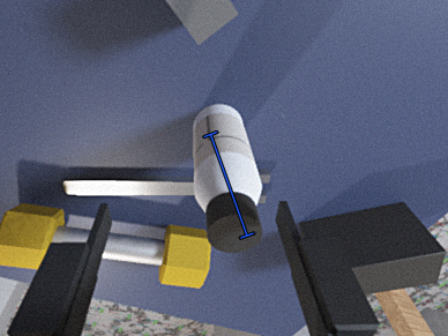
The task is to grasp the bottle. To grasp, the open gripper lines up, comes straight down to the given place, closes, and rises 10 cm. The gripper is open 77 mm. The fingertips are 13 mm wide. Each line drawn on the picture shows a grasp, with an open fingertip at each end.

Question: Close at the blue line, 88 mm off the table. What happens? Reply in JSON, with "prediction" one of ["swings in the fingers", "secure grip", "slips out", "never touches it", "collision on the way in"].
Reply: {"prediction": "secure grip"}
